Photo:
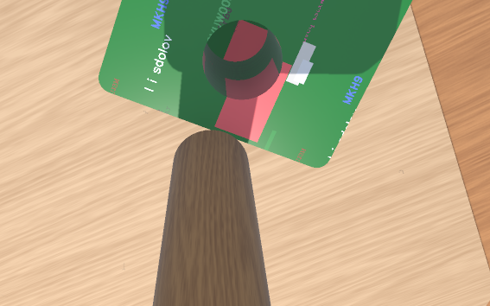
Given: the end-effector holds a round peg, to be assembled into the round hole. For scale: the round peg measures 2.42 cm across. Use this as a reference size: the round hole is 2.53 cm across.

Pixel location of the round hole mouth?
(242, 61)

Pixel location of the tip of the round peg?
(210, 165)

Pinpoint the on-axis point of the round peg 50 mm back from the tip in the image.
(211, 248)

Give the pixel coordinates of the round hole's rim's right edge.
(282, 57)

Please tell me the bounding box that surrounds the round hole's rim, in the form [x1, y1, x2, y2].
[202, 20, 282, 99]

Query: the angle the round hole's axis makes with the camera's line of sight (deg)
14 degrees

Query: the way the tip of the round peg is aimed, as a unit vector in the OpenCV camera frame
[-0.03, -0.44, 0.90]

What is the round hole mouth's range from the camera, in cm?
18.5 cm

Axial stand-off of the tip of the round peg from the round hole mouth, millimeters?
Can't tell exactly when looking along the axis: probably 0 to 20 mm. A side view would help.

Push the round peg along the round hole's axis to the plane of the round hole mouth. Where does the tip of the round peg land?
(210, 151)

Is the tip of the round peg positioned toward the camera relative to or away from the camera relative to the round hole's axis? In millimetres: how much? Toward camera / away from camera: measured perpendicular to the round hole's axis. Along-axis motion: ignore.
away, 30 mm

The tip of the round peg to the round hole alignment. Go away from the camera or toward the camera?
toward
